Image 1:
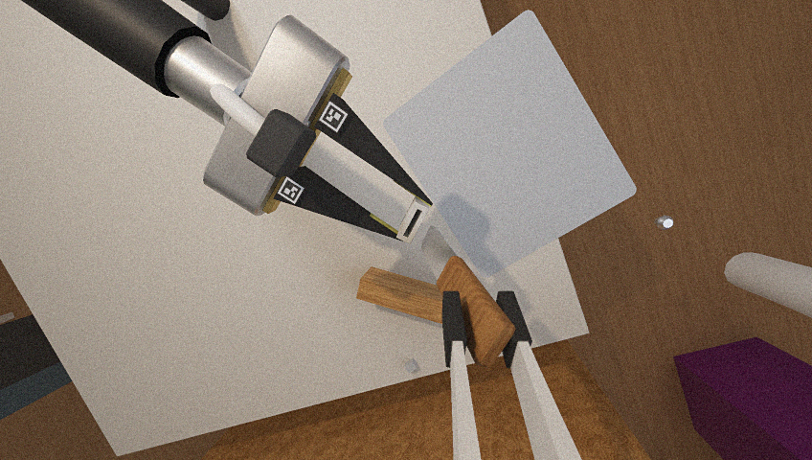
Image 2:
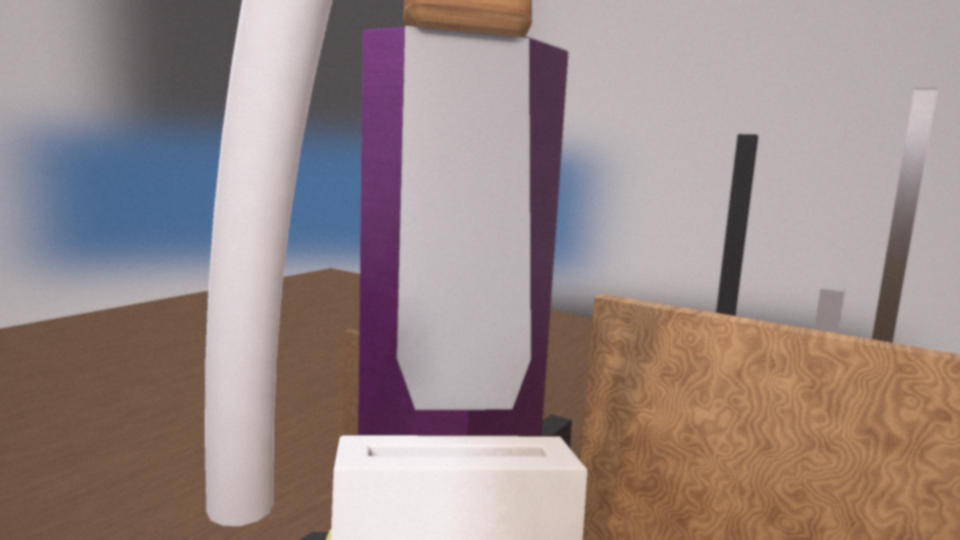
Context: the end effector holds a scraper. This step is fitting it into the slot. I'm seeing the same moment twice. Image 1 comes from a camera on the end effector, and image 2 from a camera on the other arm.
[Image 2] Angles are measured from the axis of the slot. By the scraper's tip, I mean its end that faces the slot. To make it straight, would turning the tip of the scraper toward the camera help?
No
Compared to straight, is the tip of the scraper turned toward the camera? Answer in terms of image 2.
Yes
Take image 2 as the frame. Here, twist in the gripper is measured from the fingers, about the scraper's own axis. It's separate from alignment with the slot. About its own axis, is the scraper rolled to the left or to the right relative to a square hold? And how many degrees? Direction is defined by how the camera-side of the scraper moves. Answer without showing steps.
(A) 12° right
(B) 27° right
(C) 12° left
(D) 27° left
D
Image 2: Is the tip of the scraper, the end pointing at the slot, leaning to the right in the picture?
Yes
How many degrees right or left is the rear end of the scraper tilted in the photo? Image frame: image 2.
3° left.
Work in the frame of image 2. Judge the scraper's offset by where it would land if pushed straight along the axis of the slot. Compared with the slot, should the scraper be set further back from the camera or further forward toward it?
Further forward
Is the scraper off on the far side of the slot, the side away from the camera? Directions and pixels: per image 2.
Yes
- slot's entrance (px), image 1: (412, 223)
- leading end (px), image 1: (426, 234)
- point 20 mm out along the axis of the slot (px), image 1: (411, 229)
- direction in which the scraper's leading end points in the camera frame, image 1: [-0.15, -0.35, 0.92]
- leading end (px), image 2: (464, 409)
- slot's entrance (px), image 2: (458, 450)
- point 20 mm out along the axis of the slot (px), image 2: (466, 308)
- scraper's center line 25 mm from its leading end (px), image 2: (465, 255)
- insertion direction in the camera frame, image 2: [-0.05, 1.00, 0.07]
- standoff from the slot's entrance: 1.9 mm
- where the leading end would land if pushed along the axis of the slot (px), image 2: (463, 420)
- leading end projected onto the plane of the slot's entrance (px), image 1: (426, 233)
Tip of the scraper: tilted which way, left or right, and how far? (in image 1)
12° to the left
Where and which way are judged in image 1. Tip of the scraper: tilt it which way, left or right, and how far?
12° to the right
